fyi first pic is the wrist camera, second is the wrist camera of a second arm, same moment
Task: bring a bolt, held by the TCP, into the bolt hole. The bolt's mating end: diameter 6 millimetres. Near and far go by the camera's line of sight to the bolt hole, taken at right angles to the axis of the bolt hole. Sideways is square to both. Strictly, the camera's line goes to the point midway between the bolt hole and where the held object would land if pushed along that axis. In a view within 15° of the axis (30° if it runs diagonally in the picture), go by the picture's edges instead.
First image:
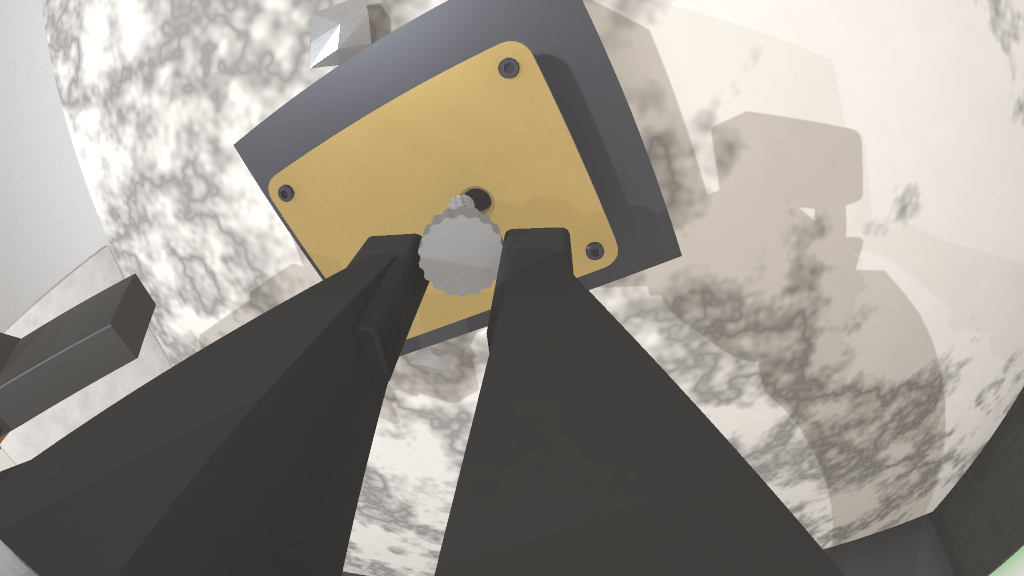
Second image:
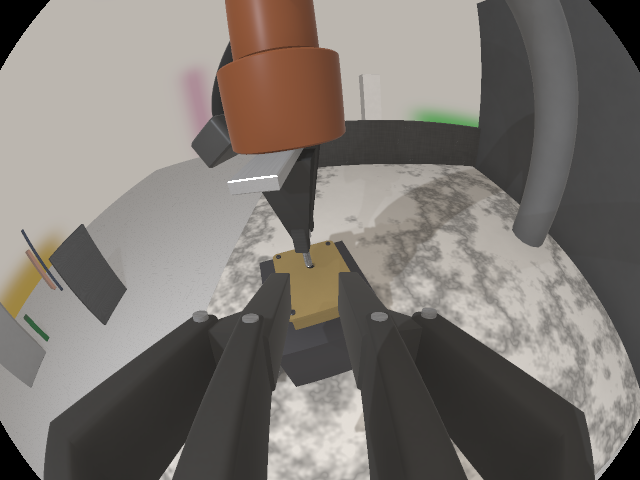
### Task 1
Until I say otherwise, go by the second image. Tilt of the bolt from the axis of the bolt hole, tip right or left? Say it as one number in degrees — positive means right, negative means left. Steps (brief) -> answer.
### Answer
Tip at [309, 265]
10 mm back along its center line: [306, 254]
If it were straight, that would be at [307, 256]
The difference has a component of 0.7 px left
At about 1.25 px/mm, that's 0.7 / 1.25 = 0.6 mm
Its rear end leans asin(0.6 / 10) = 3° that way, so its tip points right
=> 3
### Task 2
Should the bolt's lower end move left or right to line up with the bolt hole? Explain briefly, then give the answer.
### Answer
Tip at [309, 265], bolt hole at [310, 264]
Gap along the axis ≈ 2.5 mm
Pushed straight in, it lands at [309, 267]
Its miss has a component of 1.4 px left
Scale that way ≈ 1.2 px/mm
Offset = 1.4 / 1.2 = 1.2 mm
=> Right
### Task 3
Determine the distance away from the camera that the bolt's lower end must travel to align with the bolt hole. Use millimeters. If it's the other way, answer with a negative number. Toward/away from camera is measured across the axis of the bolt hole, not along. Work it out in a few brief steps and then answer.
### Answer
The second image: tip at [309, 265], bolt hole at [310, 264]
The first image: tip at [461, 206], bolt hole at [476, 203]
Let g be the gap along the axis, d the offset away from the second image's camera, and s the offset to the right in the second image
s ≈ -1.2 mm
In the second image it looks -0.1 mm out along the axis: 0.73 g + 0.68 d = -0.1
In the first image it looks 1.7 mm out along the axis: 0.4 g - 0.58 d + 0.71 s = 1.7
Solving: g = 2.4 mm, d = -2.7 mm
=> 2.7
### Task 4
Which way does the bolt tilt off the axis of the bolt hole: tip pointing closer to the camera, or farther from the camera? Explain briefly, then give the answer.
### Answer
If it were straight, the bolt would be seen about 47° from end-on
It's seen about 58° from end-on
Its rear end leans 58 - 47 = 11° farther from the camera, so its tip points closer to the camera
=> Closer
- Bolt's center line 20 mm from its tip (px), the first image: [461, 235]
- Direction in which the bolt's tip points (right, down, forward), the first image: [-0.10, -0.42, 0.90]
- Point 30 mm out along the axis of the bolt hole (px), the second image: [305, 236]
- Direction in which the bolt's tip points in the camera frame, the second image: [0.18, 0.87, 0.46]
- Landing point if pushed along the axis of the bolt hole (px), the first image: [463, 202]
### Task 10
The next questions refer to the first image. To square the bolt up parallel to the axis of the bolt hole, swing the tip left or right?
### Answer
Right
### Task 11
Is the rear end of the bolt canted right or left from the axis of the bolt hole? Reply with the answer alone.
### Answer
Right
